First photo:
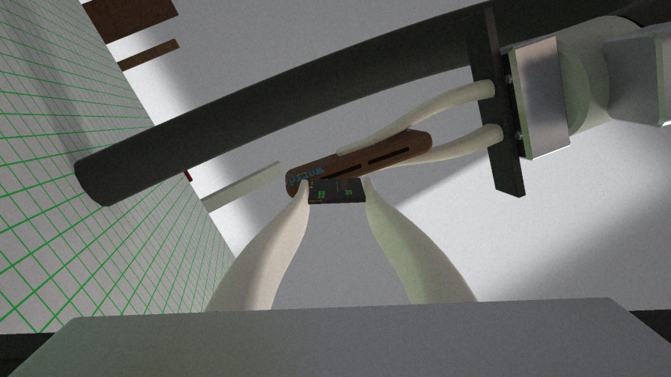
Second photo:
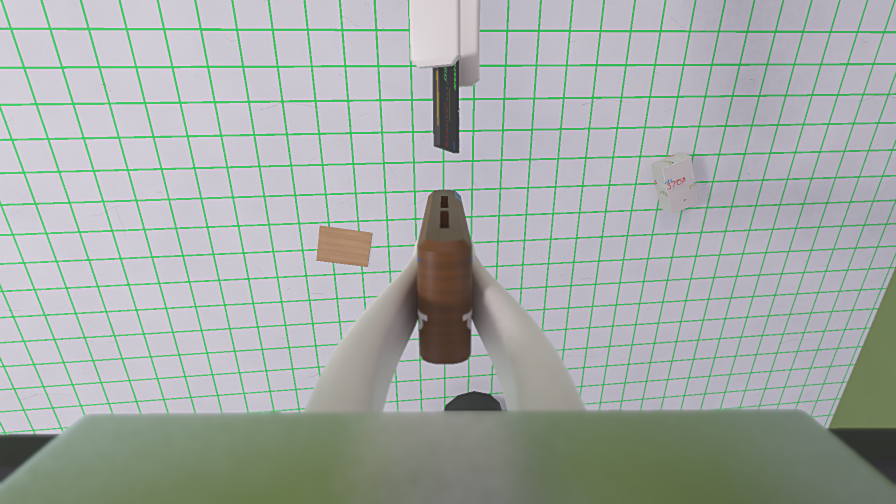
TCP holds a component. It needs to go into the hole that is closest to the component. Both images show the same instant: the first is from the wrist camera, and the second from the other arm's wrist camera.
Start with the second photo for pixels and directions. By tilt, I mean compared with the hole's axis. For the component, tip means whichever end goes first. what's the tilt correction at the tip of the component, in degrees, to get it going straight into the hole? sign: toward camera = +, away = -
-9°
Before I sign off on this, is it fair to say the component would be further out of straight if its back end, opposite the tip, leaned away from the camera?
Yes
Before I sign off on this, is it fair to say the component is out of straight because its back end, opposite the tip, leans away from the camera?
Yes
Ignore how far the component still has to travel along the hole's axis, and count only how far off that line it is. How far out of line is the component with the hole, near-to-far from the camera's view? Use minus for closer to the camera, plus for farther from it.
+4.9 mm
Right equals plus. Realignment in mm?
-1.1 mm
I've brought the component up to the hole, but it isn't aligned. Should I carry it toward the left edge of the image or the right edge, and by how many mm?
The left edge, 1.1 mm
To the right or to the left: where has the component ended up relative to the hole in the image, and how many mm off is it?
To the right, 1.1 mm
